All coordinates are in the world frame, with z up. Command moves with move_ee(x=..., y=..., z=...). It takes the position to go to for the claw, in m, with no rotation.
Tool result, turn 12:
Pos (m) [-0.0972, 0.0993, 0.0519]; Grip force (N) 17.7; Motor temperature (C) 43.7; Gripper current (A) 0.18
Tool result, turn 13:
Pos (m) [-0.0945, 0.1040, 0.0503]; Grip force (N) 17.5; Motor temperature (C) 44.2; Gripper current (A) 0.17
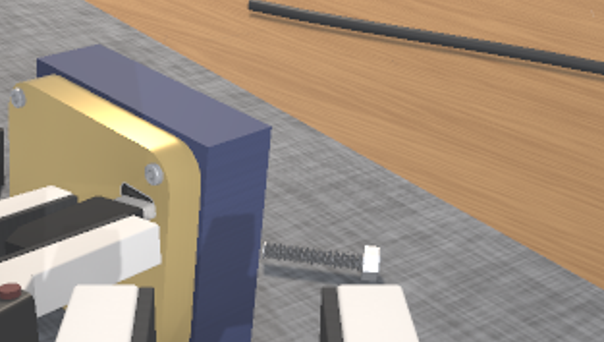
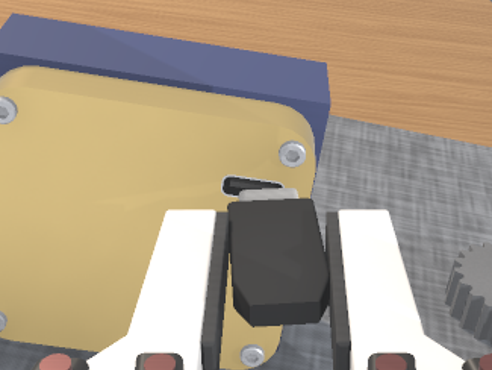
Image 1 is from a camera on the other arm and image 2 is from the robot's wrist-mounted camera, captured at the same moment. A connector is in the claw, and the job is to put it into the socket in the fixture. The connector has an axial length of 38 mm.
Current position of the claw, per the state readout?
[-0.0945, 0.1040, 0.0503]
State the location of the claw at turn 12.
[-0.0972, 0.0993, 0.0519]
